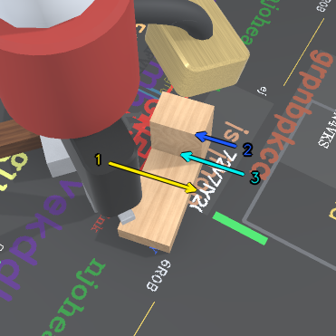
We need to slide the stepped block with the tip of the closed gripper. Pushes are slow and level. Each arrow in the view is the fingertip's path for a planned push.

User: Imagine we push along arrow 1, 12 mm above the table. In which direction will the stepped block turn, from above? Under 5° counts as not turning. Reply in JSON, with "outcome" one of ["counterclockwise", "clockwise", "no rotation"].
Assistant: {"outcome": "counterclockwise"}
